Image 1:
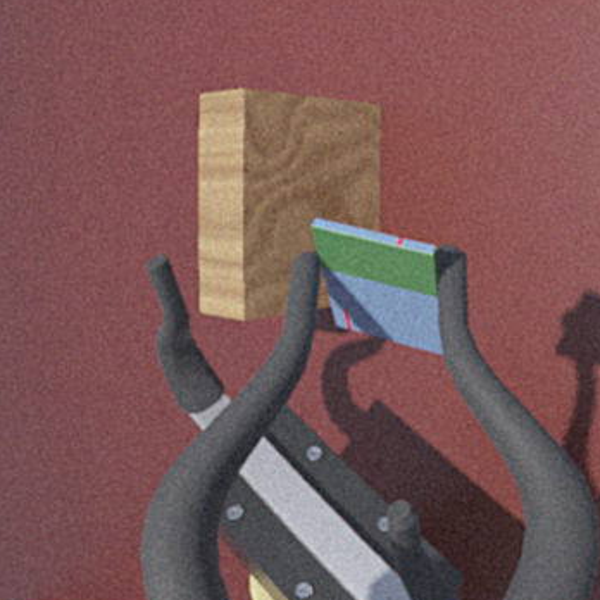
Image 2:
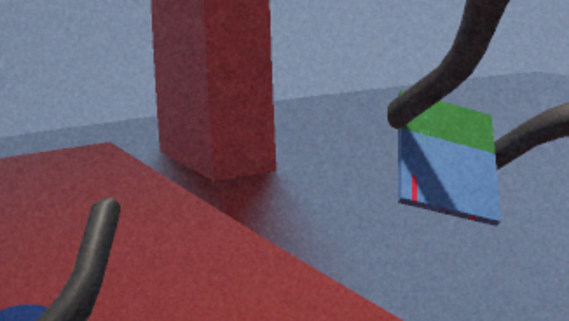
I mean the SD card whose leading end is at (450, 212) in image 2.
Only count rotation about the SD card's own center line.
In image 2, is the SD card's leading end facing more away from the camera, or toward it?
Toward
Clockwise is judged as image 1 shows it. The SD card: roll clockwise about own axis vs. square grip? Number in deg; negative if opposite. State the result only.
19.8
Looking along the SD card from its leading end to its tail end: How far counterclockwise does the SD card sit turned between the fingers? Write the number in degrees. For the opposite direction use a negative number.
19.8
